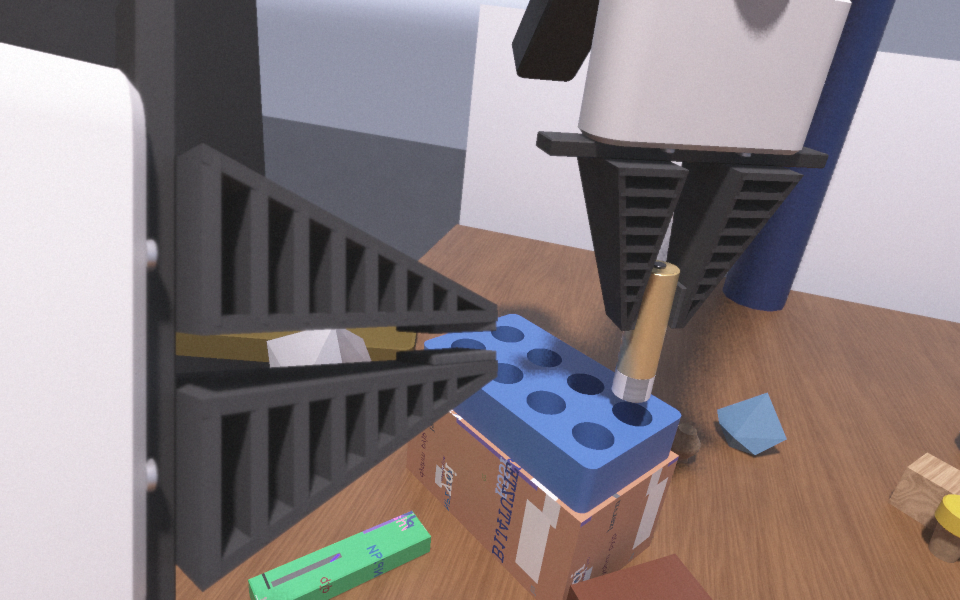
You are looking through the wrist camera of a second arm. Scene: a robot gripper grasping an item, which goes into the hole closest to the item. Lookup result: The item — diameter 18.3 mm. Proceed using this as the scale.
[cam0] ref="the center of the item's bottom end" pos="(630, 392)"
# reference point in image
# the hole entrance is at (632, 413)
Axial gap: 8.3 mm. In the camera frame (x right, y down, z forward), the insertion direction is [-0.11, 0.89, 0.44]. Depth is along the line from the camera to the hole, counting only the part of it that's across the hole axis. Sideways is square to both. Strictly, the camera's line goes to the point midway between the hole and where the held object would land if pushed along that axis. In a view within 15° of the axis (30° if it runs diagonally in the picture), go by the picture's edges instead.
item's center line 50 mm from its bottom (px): (651, 297)
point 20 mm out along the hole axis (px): (641, 378)
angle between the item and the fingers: 2°
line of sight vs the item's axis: 58°
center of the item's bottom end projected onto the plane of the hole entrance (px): (627, 406)
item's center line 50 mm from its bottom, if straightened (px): (655, 298)
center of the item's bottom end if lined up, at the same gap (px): (636, 399)
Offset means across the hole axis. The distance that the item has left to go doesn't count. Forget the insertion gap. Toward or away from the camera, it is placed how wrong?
Too far away from the camera
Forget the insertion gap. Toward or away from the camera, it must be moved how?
Toward the camera
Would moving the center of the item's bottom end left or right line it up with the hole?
right
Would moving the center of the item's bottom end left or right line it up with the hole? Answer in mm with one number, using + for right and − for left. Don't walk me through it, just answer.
3.2
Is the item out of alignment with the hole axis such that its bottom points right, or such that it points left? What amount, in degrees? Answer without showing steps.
right, 2°
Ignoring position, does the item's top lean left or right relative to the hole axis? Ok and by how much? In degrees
left, 2°
